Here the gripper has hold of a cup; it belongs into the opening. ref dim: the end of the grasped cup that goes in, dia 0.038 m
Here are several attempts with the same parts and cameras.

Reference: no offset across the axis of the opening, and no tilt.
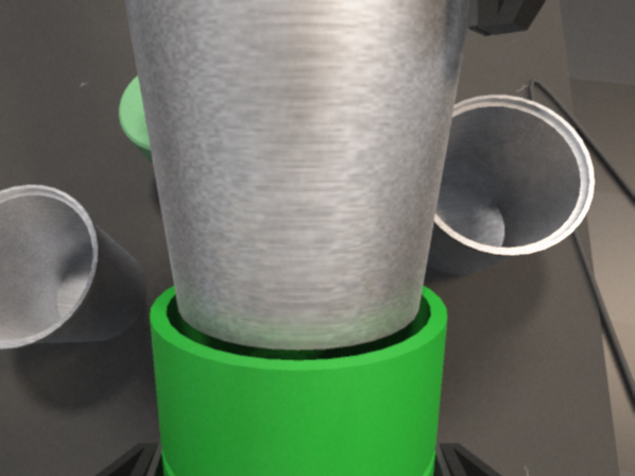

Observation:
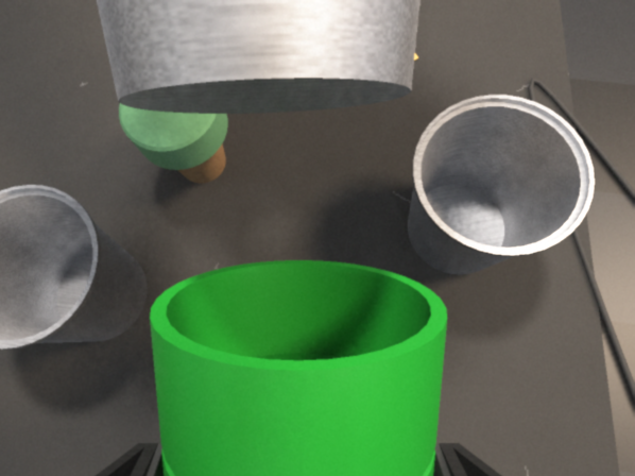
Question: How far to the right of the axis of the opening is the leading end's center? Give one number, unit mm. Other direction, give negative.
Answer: -4.4
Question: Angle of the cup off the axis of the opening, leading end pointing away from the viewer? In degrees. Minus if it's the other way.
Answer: -2
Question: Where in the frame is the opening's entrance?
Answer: [298, 298]
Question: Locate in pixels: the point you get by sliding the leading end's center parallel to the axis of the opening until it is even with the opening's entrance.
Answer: [270, 309]

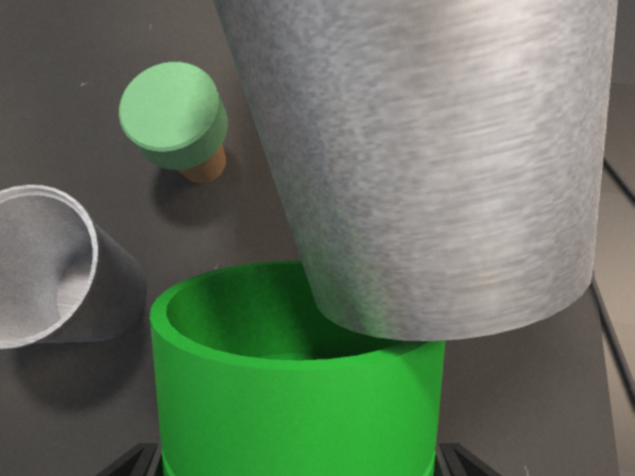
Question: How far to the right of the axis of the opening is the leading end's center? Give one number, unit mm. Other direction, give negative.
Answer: 21.5
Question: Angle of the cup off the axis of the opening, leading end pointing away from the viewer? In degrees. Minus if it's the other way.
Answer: 5
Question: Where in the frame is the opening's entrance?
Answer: [298, 298]
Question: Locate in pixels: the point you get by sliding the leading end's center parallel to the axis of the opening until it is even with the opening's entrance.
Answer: [436, 311]

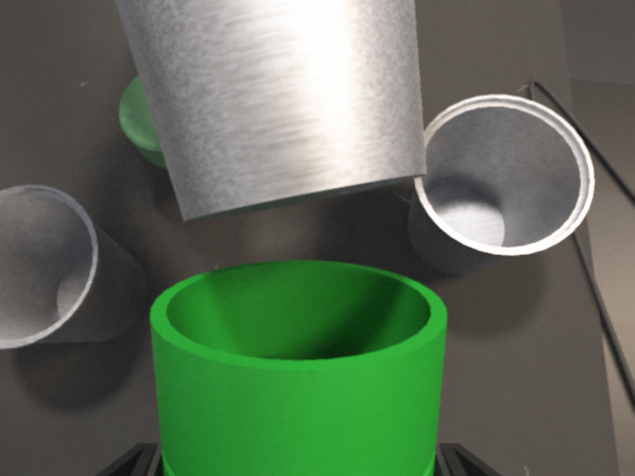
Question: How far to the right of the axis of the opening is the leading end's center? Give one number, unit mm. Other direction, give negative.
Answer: 0.9
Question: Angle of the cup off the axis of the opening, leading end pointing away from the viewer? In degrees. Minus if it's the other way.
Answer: -10
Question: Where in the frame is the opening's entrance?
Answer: [298, 298]
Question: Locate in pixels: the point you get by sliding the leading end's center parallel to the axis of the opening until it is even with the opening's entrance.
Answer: [304, 294]

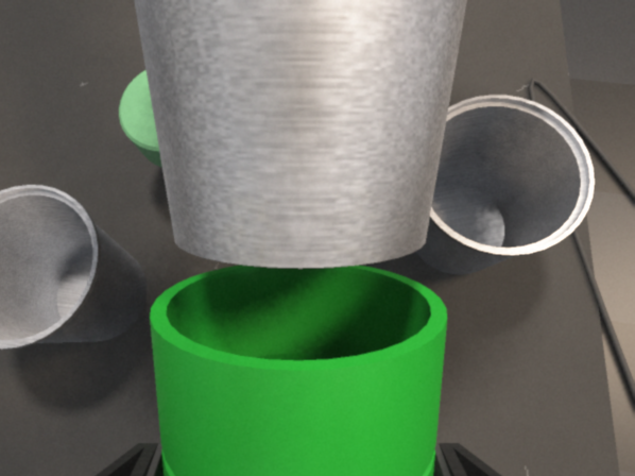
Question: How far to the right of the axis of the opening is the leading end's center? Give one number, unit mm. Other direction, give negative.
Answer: 0.2
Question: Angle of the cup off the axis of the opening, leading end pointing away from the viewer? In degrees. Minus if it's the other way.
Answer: 0
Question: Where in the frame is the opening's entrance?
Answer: [298, 298]
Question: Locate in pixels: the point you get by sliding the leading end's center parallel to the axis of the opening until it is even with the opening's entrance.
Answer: [299, 299]

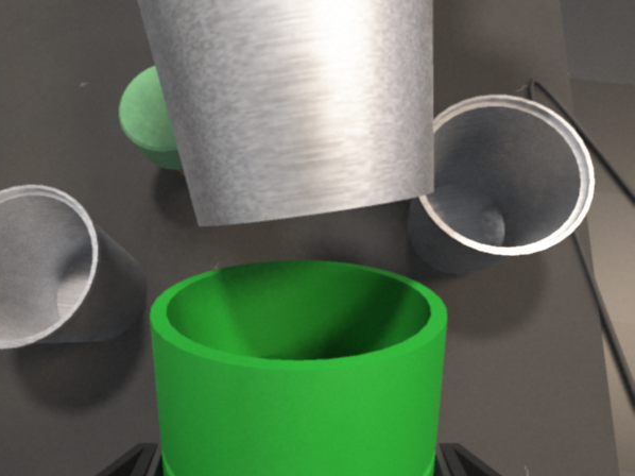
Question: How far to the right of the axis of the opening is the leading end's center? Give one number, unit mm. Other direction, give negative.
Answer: 2.6
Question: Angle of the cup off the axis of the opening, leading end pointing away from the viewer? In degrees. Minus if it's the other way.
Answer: -7
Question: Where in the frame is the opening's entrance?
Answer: [298, 298]
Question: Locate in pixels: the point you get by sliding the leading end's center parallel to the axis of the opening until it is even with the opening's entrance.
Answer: [313, 289]

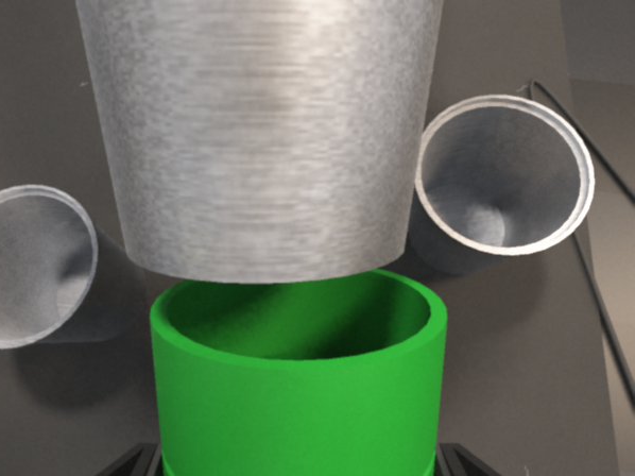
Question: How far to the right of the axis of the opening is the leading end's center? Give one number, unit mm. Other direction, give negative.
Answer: -4.5
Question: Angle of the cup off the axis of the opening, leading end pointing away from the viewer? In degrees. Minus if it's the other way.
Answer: 0
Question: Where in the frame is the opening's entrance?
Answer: [298, 298]
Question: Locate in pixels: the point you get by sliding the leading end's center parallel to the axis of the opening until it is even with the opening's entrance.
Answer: [269, 314]

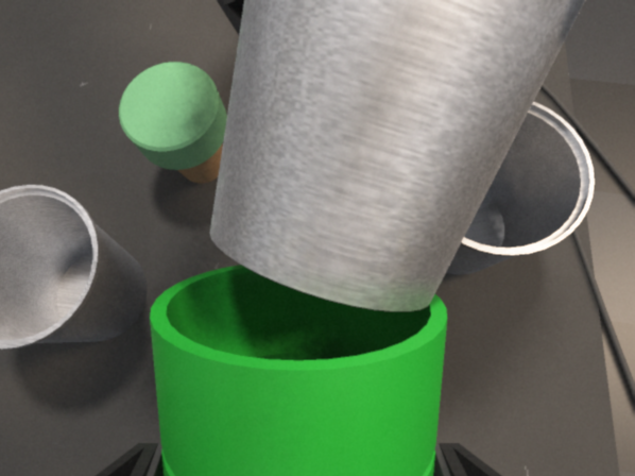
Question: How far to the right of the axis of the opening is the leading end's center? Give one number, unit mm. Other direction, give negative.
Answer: 3.7
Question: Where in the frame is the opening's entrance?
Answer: [298, 298]
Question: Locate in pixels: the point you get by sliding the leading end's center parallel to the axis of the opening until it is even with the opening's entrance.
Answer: [320, 290]
